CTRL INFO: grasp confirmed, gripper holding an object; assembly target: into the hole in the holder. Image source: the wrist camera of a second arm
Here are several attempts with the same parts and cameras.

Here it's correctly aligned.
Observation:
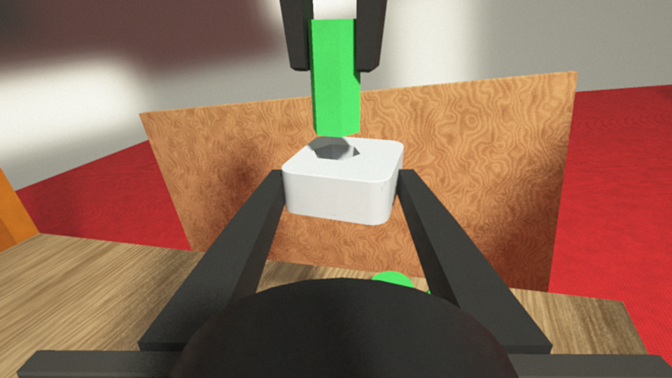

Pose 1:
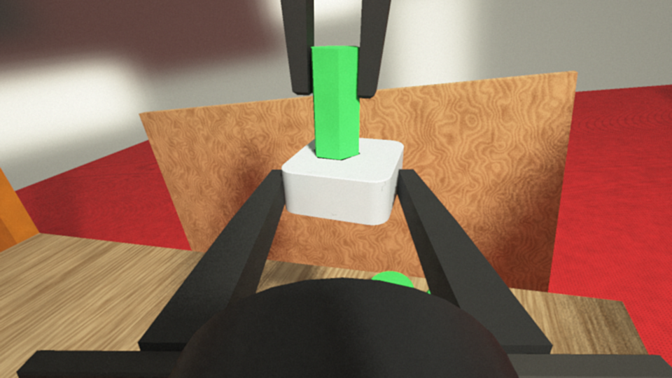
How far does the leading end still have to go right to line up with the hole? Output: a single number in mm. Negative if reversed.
0
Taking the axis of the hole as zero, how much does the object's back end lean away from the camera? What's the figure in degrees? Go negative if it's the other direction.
0.7
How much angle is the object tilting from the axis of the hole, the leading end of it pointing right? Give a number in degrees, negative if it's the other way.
-0.5
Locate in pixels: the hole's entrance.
[336, 151]

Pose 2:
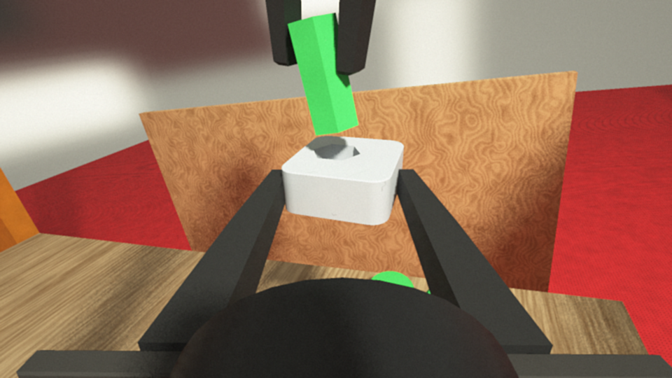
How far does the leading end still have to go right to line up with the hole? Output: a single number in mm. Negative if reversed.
0
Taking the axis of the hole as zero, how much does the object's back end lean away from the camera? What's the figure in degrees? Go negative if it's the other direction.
4.5
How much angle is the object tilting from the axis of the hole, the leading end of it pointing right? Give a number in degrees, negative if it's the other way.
11.5
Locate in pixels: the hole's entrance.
[336, 151]

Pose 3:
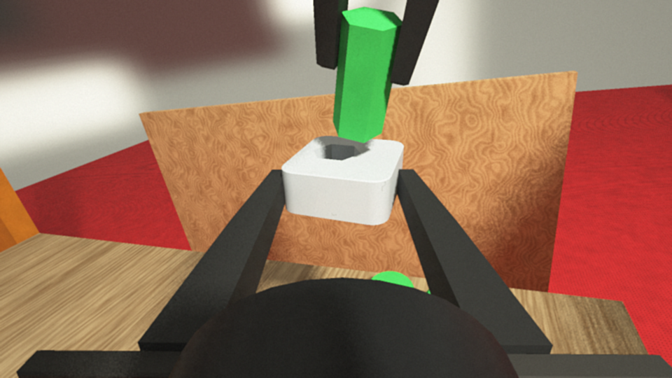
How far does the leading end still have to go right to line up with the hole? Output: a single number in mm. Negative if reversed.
-10
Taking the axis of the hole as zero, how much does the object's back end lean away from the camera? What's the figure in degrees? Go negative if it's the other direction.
-19.1
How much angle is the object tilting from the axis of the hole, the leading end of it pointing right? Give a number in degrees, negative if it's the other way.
-6.1
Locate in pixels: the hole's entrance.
[336, 151]

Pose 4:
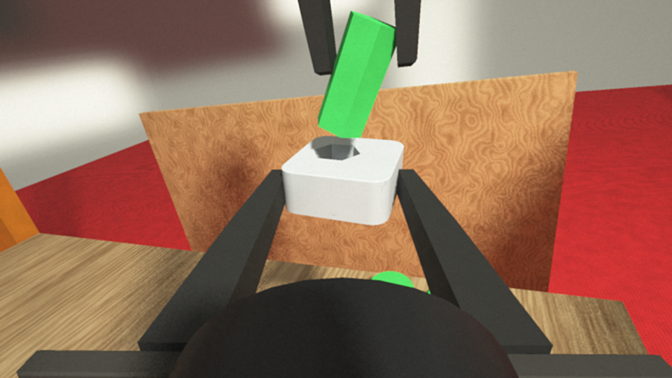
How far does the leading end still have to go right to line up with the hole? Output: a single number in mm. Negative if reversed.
-1
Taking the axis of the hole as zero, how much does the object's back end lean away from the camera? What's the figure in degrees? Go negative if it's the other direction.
-5.7
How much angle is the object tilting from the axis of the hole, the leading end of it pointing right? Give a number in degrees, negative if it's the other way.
-19.3
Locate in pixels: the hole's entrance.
[336, 151]

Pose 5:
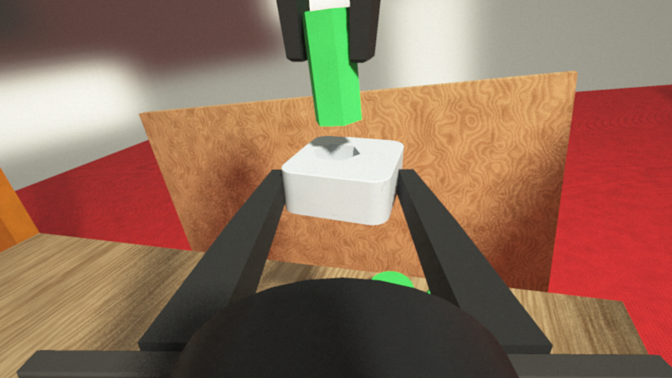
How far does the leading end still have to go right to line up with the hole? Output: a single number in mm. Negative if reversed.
-1
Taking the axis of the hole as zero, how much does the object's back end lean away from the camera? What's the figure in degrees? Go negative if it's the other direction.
1.0
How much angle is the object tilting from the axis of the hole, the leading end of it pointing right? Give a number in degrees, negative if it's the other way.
5.0
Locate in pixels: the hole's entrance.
[336, 151]

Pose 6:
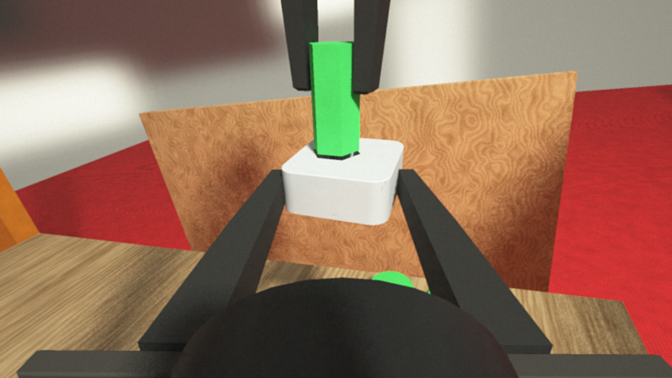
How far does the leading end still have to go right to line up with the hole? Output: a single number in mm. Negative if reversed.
0
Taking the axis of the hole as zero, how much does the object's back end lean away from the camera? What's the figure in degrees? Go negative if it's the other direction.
0.0
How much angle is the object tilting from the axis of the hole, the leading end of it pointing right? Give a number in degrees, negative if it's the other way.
0.0
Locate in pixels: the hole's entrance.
[336, 151]

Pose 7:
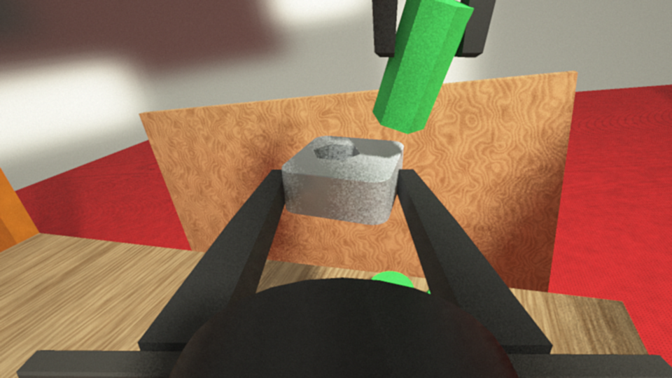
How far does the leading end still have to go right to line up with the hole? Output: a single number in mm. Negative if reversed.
-29
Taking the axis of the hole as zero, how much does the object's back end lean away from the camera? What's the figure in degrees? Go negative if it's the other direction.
-10.1
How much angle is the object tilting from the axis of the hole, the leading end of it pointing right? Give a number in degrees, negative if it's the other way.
-14.3
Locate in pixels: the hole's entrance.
[336, 151]
